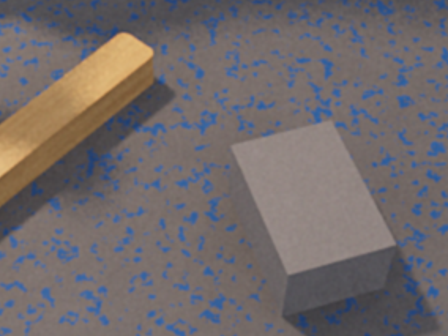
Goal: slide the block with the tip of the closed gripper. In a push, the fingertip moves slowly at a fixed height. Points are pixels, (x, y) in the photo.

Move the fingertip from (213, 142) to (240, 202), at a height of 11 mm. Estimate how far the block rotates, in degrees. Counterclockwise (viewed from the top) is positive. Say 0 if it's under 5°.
13
